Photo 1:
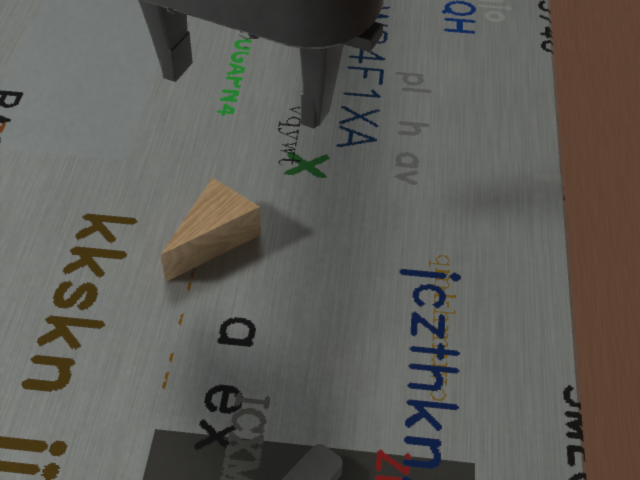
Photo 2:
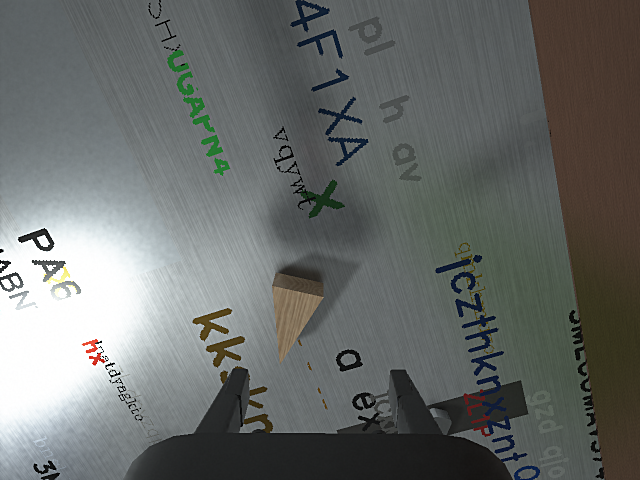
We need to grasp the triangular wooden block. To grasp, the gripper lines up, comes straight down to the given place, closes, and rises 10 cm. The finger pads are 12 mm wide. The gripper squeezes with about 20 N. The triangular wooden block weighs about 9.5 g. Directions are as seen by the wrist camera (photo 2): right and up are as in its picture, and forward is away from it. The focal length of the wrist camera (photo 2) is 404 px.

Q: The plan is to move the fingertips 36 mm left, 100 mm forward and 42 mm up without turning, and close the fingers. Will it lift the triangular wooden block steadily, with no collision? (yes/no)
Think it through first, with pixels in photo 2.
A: Open fingertips: (220, 266) and (308, 266)
Their height above the table: -15 mm
Way in: a finger hits the triangular wooden block at (317, 299).
Answer: no
